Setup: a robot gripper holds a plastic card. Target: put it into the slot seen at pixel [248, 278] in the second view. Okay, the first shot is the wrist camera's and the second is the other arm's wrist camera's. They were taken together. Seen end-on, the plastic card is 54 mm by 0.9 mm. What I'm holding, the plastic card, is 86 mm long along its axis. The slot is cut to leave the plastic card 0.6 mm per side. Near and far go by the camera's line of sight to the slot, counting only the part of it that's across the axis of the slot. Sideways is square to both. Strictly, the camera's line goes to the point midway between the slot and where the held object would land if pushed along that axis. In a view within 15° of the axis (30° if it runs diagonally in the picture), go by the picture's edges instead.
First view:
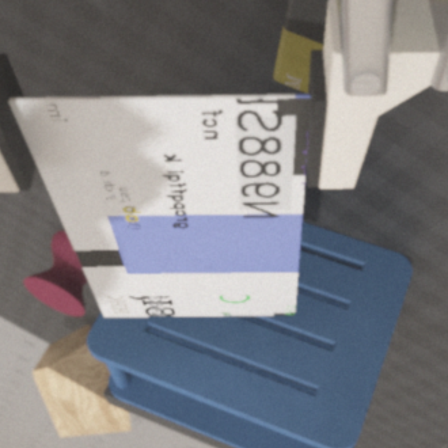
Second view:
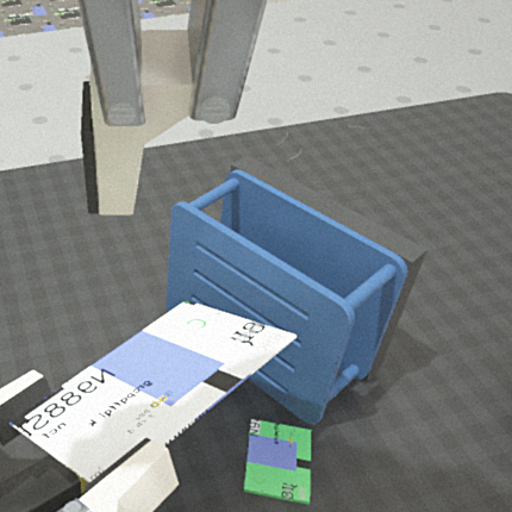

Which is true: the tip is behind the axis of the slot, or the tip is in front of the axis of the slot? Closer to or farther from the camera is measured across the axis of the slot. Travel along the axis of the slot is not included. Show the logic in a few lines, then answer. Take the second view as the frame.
The second view: tip at (237, 317), slot at (248, 278)
The first view: tip at (199, 315), slot at (228, 357)
Let g be the gap along the axis, d the offset away from the second view's camera, and s the offset downward in the second view
s ≈ 9.2 mm
In the second view it looks 11.9 mm out along the axis: 0.79 g + 0.61 d - 0.01 s = 11.9
In the first view it looks -6.9 mm across the axis (right is positive): 0.86 d - 0.51 s = -6.9
Solving: g = 17.2 mm, d = -2.6 mm
Answer: In front

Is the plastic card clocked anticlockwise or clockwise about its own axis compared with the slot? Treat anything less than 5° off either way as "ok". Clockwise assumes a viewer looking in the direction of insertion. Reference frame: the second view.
Anticlockwise

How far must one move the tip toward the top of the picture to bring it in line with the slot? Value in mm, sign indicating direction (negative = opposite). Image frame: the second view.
9.2
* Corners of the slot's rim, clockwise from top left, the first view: (149, 324), (315, 387), (313, 393), (146, 330)
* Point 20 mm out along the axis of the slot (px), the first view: (225, 328)
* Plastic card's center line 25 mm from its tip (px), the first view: (191, 270)
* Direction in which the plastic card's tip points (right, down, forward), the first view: [0.01, 0.55, 0.84]
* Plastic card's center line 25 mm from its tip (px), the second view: (190, 352)
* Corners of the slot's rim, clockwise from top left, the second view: (197, 242), (306, 314), (305, 317), (197, 246)
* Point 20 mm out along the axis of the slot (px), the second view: (214, 302)
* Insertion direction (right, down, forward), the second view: [0.74, -0.45, 0.50]
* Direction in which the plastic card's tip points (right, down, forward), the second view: [0.74, -0.45, 0.50]
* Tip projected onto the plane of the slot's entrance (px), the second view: (266, 294)
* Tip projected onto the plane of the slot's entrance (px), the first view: (204, 340)

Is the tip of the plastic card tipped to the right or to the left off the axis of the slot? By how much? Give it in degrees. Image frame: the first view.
0°
